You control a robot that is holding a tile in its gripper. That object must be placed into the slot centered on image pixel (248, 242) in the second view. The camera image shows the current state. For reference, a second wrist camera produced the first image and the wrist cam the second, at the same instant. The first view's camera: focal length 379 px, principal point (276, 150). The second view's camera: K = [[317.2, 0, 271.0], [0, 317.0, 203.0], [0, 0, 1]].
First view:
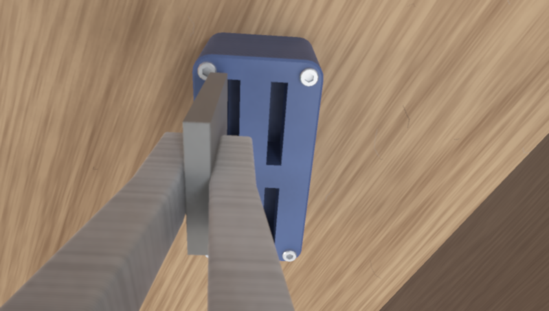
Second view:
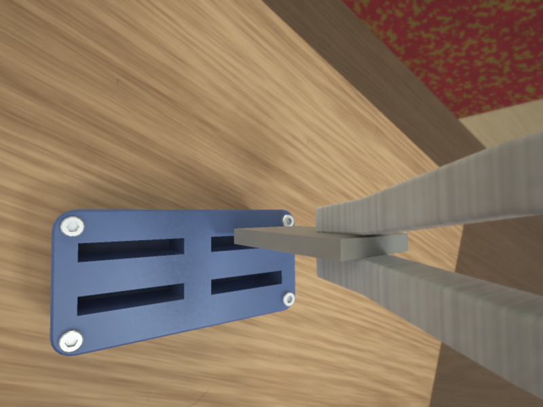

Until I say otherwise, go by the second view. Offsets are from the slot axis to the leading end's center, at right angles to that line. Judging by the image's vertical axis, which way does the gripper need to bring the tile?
Down

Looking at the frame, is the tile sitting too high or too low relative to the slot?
Too high

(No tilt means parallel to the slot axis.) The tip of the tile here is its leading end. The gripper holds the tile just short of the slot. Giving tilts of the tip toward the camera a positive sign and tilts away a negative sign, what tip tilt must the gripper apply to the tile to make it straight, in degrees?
-6°

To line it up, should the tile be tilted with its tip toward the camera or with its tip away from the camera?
Tilt it 6° with its tip away from the camera.

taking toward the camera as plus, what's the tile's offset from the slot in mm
-4.1 mm

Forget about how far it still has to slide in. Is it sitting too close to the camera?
No

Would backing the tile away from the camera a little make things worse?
Yes
